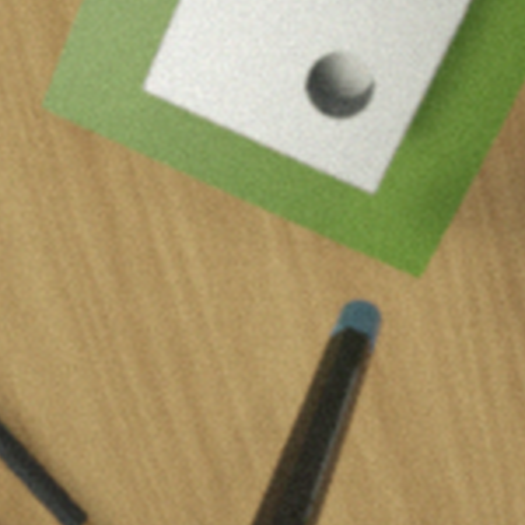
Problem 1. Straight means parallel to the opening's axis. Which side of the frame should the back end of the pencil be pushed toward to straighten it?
Right
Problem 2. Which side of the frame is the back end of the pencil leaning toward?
Left
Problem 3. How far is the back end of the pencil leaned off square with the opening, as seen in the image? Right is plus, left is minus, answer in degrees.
-8°
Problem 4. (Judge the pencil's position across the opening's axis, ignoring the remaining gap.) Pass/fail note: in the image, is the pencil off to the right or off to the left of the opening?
Off to the right
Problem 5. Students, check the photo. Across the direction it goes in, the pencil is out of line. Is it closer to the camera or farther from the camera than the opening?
Farther
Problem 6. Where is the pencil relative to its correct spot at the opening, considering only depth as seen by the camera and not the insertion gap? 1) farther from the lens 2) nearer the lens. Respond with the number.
1
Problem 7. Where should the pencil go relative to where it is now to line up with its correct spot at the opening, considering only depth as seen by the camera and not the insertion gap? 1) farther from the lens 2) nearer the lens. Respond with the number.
2
